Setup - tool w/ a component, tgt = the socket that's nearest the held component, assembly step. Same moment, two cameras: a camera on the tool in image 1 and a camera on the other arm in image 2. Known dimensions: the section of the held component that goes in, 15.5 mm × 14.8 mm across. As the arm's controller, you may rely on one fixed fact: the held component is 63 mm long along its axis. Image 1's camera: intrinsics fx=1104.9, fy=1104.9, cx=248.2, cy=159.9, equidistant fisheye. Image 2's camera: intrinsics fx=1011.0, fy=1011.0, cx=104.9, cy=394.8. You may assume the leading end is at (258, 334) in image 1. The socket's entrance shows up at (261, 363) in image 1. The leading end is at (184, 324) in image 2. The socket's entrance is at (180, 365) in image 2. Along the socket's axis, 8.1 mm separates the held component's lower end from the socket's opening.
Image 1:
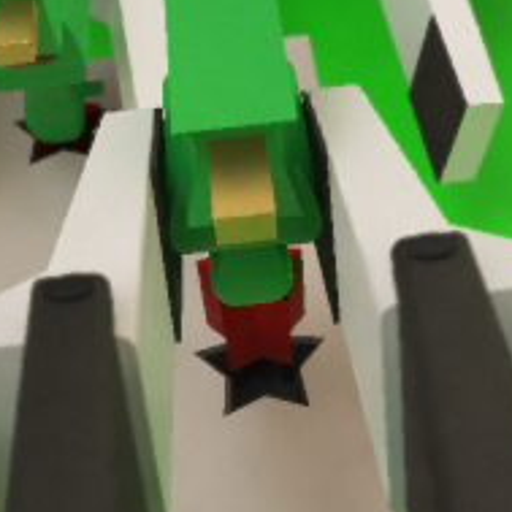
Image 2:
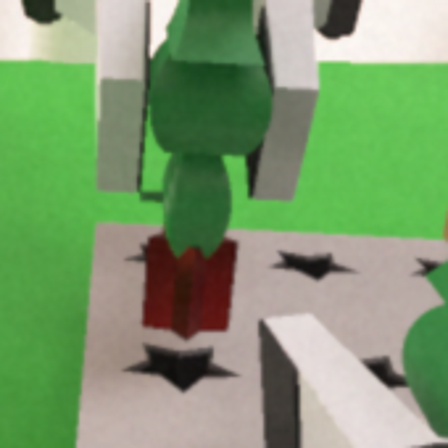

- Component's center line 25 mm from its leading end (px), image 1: (246, 231)

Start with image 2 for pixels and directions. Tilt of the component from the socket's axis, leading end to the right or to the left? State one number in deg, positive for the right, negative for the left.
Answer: 0

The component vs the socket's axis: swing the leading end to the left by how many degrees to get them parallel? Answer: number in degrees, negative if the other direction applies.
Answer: 0

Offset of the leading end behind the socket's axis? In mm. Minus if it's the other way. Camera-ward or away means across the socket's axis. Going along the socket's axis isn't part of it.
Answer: 0.0
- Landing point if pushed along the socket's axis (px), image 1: (261, 363)
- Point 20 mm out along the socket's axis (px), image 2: (189, 261)

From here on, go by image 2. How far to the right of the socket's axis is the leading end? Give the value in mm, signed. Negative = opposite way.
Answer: 0.0
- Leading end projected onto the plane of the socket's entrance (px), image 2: (180, 365)

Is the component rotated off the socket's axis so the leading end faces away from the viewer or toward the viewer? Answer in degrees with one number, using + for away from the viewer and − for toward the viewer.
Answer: 0

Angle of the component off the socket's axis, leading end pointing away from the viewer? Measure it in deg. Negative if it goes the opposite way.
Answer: 0
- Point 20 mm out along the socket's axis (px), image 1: (252, 288)
